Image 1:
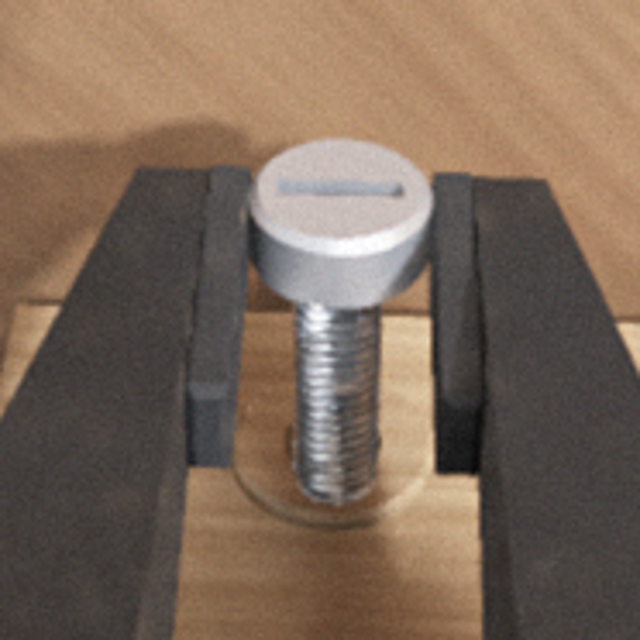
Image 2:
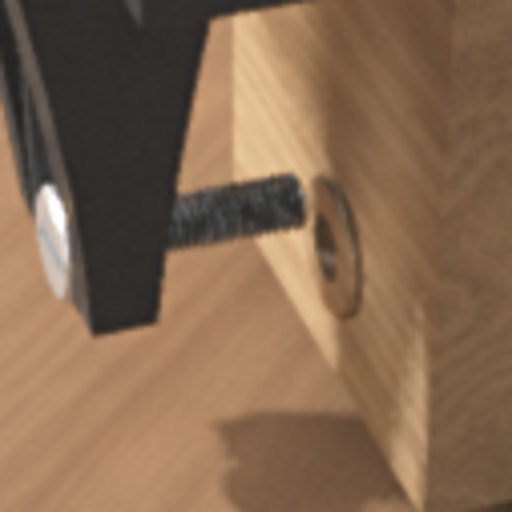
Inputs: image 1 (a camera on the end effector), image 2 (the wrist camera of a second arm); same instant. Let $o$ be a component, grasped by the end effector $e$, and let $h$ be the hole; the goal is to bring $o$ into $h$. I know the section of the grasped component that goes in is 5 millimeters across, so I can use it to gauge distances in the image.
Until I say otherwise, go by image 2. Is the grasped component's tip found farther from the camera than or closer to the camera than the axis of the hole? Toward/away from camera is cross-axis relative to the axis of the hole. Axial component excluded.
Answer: Closer
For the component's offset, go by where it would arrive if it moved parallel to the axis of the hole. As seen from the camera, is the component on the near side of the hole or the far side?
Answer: near
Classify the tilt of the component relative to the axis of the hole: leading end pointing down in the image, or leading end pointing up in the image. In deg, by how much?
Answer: Up, 0.5 degrees
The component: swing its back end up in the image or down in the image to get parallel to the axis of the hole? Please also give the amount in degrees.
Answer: Up, 0.5 degrees
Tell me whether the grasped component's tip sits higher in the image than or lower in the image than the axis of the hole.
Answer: Higher
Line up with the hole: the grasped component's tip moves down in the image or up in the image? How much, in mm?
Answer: Down, 4 mm
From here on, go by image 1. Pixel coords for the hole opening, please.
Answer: [332, 441]
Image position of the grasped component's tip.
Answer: [334, 475]
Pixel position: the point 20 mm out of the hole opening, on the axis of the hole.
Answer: [339, 180]
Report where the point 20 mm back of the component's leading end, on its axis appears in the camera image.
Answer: [339, 202]
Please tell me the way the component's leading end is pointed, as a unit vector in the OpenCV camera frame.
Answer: [0.01, 0.80, 0.60]
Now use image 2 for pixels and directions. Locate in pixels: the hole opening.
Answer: [325, 248]
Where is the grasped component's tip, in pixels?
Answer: [298, 200]
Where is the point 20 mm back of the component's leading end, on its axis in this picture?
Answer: [61, 244]
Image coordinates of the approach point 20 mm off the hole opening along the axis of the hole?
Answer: [92, 290]
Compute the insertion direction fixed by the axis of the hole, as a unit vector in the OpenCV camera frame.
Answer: [0.95, -0.20, 0.26]
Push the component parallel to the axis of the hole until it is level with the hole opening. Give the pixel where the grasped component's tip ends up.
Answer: [326, 195]
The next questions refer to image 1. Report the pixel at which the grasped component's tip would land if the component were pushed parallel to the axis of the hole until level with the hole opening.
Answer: [333, 504]
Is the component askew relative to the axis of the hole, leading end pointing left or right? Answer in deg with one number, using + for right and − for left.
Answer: 0.4
